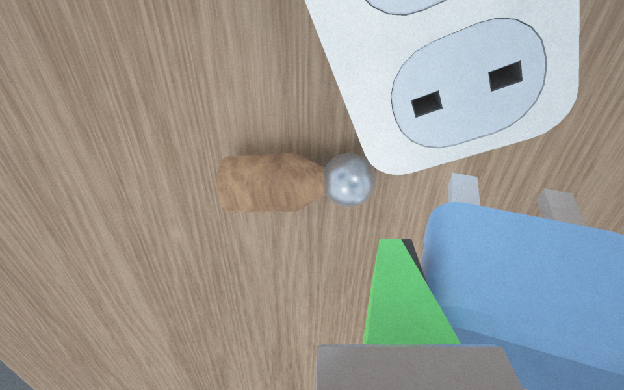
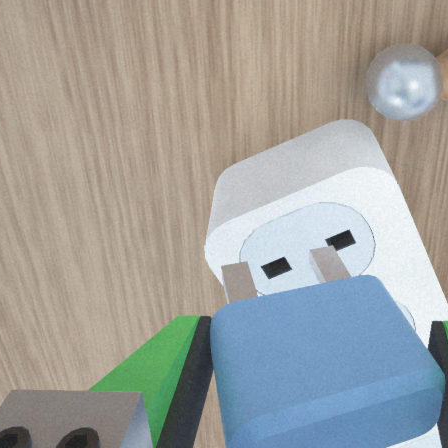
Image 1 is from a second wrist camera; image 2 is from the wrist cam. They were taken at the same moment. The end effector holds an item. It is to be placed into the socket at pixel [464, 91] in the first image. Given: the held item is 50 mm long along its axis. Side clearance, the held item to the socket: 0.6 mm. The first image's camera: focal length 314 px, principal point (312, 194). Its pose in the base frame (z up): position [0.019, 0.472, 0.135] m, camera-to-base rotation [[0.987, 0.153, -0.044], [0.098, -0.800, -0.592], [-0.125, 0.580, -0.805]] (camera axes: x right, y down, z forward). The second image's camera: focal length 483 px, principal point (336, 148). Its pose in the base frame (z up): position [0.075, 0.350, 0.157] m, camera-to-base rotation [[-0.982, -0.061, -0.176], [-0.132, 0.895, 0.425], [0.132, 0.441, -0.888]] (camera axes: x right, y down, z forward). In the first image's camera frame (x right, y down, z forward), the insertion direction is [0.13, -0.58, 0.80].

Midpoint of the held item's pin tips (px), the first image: (506, 187)
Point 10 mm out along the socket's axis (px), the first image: (474, 102)
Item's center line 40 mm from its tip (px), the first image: (535, 320)
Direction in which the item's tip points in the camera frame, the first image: [0.33, -0.60, 0.73]
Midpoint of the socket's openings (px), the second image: (308, 254)
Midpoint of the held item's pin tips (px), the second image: (278, 260)
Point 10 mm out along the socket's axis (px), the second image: (311, 276)
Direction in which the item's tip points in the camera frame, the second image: [-0.34, -0.38, 0.86]
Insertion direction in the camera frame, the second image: [-0.13, -0.44, 0.89]
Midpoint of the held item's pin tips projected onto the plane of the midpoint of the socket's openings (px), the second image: (276, 208)
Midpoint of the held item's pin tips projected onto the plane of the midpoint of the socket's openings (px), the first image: (479, 146)

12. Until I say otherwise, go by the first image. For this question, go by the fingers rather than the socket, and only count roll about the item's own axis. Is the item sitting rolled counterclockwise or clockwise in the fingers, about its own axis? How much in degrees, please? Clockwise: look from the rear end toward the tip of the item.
0°

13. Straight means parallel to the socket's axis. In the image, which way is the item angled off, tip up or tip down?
Tip up

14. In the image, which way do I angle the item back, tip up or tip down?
Tip down

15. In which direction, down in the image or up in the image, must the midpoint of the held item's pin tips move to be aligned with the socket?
Up

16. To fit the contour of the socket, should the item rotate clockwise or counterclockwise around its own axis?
Counterclockwise

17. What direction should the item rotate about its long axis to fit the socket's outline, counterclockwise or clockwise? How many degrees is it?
Counterclockwise, 25°

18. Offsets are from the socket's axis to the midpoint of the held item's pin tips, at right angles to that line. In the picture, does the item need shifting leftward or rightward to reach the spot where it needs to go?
It needs shifting leftward.

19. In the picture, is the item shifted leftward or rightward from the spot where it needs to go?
It's shifted rightward.

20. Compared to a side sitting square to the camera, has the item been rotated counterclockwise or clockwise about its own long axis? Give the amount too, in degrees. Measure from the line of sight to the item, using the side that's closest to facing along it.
Clockwise, 28°

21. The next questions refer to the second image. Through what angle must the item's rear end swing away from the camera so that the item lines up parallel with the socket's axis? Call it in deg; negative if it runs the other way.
2

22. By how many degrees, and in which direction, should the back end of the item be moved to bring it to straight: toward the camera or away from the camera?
2°, away from the camera
